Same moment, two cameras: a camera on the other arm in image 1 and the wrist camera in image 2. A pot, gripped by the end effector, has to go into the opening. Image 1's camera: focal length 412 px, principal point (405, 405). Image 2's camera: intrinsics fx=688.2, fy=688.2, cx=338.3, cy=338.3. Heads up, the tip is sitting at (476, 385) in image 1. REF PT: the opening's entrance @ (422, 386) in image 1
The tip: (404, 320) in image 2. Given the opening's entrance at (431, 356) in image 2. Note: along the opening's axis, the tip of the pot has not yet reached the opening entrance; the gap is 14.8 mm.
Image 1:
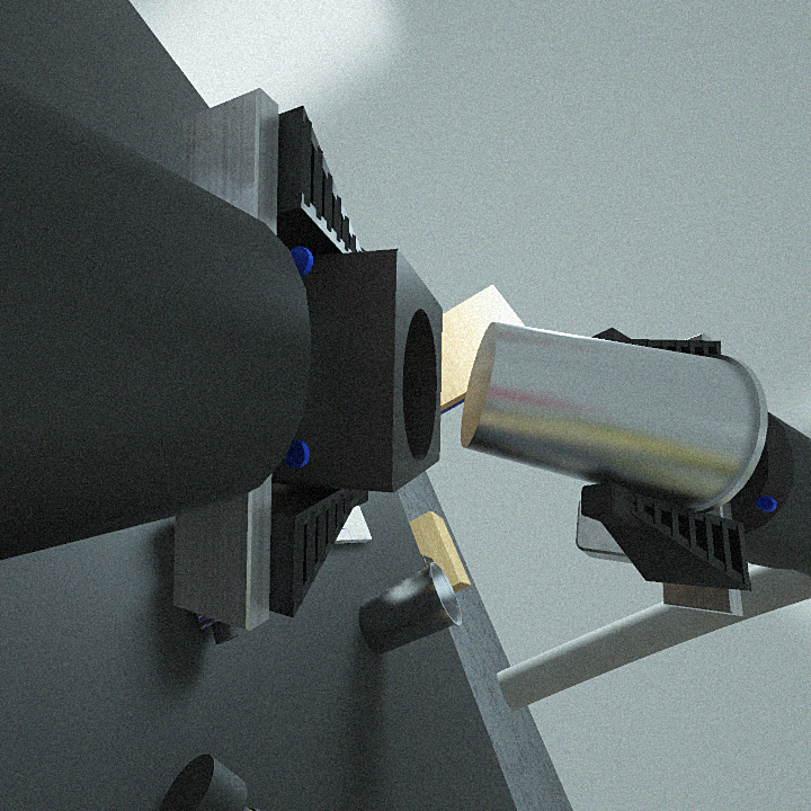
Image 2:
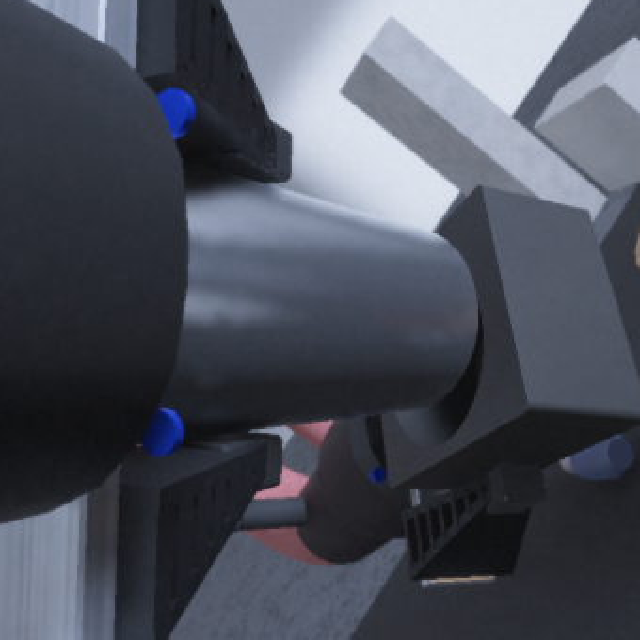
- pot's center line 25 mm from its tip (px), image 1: (552, 401)
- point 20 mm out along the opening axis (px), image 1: (490, 386)
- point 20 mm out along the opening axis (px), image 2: (359, 348)
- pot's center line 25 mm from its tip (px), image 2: (320, 313)
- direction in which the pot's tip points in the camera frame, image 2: [0.75, 0.04, 0.66]
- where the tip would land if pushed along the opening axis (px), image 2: (459, 327)
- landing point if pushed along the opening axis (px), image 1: (432, 384)

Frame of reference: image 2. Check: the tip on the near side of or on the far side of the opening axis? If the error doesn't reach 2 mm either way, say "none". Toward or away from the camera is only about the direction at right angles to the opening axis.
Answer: near side

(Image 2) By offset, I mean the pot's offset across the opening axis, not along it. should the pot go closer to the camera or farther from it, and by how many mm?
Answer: farther from the camera, 12 mm

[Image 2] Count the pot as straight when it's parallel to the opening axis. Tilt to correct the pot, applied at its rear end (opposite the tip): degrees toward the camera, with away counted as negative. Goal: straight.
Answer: -19°

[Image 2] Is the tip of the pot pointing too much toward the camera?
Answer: No
